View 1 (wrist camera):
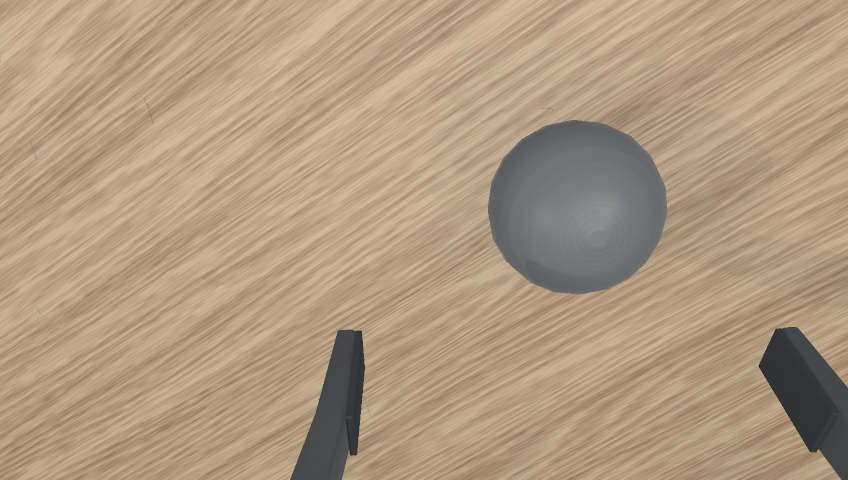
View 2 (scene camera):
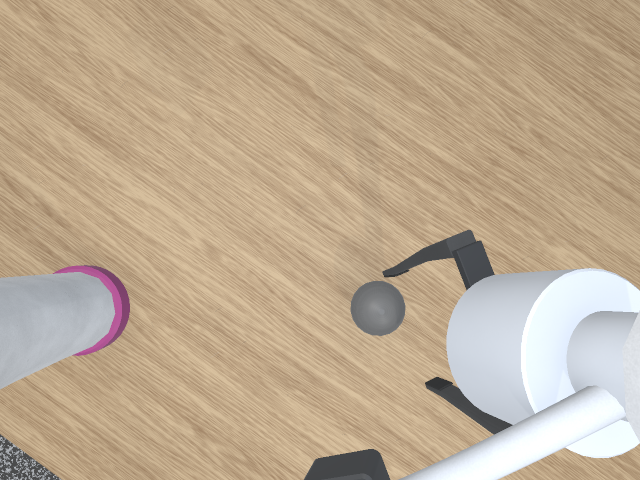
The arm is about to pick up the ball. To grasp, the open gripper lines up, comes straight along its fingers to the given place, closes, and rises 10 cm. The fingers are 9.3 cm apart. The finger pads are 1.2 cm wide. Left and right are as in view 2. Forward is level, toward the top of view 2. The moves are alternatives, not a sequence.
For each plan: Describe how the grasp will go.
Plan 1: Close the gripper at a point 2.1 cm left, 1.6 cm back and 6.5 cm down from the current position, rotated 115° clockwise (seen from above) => It slips out as the fingers close.
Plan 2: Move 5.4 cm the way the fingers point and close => It's held firmly, and lifts cleanly.
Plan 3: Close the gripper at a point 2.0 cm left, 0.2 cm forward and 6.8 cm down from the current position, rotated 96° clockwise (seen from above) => It's held firmly, and lifts cleanly.
